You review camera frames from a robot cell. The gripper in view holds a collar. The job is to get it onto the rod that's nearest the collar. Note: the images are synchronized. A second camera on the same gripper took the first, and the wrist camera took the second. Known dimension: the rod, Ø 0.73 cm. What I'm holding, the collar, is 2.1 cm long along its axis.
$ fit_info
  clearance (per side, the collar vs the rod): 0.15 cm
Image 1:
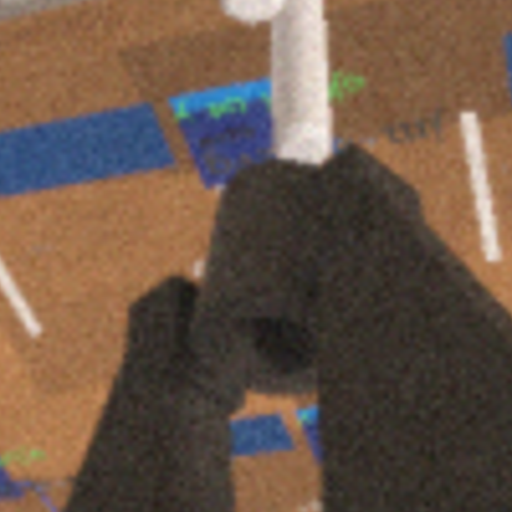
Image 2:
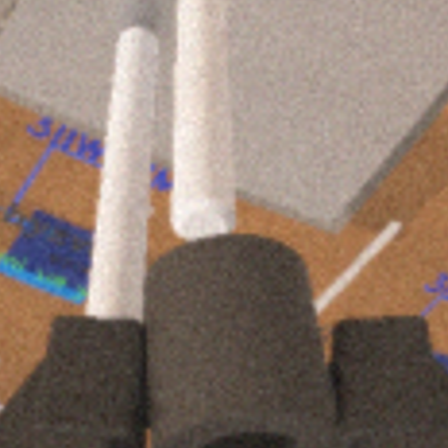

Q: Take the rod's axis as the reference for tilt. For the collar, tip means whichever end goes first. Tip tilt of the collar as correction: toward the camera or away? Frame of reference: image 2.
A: As correction, the tip should be tilted 6° away from the camera.
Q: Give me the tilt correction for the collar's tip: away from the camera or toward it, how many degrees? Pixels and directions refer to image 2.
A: Away from the camera, 6°
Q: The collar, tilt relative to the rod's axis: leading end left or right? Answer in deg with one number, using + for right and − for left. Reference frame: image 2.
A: -4
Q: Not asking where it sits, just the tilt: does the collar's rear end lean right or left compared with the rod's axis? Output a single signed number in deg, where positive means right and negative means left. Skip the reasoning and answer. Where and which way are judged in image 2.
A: 4
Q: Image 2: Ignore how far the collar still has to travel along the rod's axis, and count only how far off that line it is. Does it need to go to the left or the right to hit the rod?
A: left
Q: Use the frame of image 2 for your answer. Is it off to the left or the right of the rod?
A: right
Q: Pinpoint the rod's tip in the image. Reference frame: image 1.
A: [302, 152]
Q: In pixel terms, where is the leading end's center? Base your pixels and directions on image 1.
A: [291, 211]
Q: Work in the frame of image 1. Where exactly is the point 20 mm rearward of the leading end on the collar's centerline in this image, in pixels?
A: [271, 340]
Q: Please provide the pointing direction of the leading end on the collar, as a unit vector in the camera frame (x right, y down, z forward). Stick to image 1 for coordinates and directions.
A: [0.12, -0.70, 0.70]
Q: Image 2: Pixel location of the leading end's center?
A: [225, 282]
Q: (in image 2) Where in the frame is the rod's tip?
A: [204, 227]
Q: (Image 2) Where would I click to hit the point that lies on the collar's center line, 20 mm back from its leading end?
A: [246, 447]
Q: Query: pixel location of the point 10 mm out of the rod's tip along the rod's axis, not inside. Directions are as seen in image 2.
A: [205, 292]
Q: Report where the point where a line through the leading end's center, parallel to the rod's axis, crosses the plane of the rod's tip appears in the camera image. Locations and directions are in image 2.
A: [223, 226]
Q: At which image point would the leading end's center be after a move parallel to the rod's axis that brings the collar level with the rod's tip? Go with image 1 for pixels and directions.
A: [290, 161]
